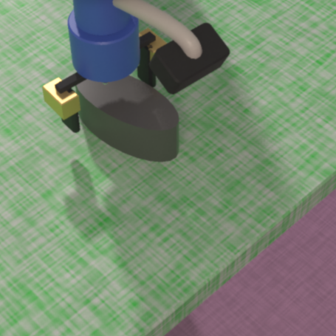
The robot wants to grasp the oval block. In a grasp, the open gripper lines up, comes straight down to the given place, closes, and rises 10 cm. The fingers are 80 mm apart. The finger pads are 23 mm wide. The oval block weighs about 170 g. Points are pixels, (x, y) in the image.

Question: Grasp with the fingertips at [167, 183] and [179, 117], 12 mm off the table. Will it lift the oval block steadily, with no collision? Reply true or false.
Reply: false
